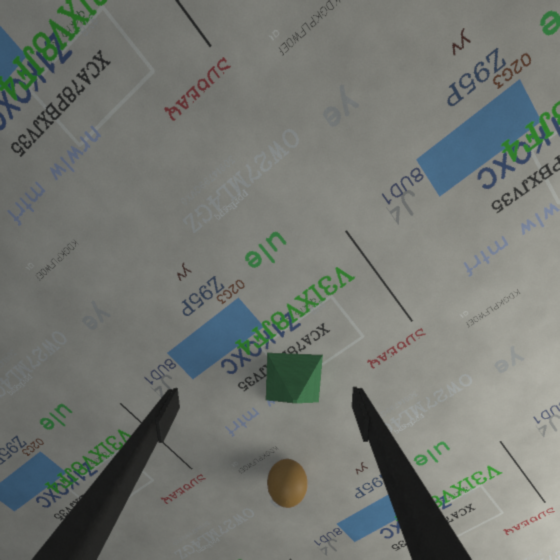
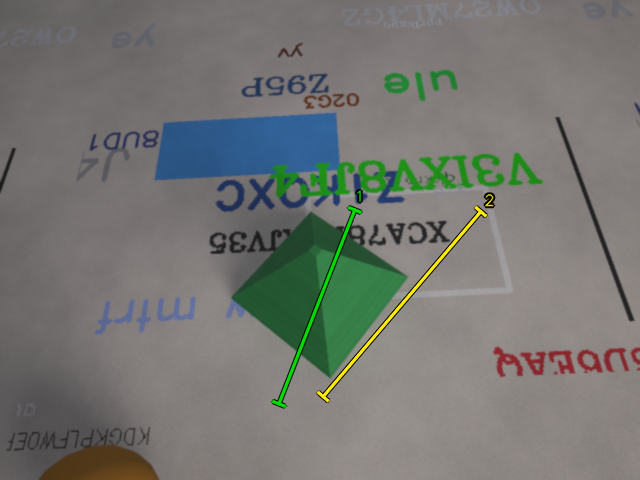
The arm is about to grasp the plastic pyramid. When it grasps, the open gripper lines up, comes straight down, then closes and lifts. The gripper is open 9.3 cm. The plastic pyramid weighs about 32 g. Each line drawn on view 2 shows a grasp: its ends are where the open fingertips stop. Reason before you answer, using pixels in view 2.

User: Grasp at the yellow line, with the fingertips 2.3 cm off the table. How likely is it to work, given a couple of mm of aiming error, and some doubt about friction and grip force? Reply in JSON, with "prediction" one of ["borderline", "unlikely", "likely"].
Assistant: Open fingertips: [323, 396] and [480, 211]
Way in: clear.
Between the pads: nothing. They close 1.6 cm to the side of it.
Answer: {"prediction": "unlikely"}
